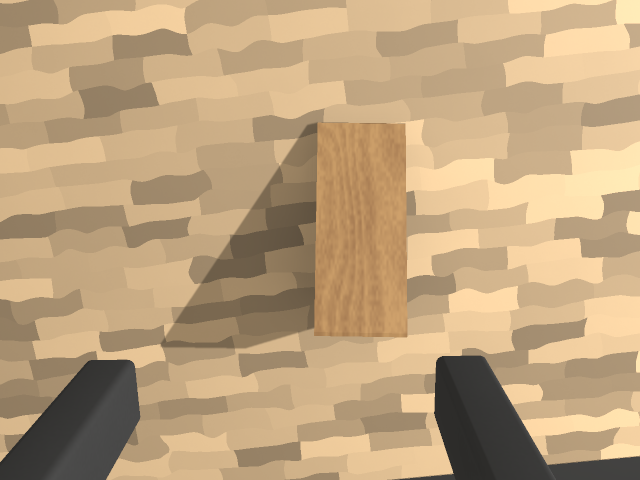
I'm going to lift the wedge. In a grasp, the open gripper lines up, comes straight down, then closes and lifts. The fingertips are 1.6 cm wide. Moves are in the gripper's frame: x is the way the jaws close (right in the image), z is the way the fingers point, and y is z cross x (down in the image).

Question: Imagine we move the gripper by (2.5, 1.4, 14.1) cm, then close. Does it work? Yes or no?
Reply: No

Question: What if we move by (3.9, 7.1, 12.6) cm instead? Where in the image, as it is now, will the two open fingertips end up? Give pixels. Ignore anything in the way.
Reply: (321, 392) and (465, 391)

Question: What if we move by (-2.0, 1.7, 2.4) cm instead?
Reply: (99, 402) and (342, 399)

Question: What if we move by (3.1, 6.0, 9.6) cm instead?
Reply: (301, 404) and (464, 403)
